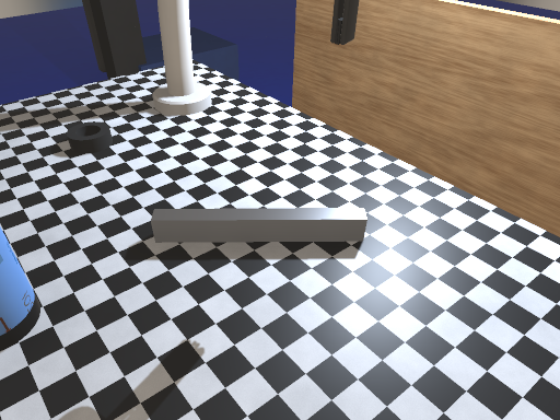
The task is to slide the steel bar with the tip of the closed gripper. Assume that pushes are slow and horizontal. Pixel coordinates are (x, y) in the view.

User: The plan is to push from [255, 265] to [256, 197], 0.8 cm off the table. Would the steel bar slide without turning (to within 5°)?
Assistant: No.
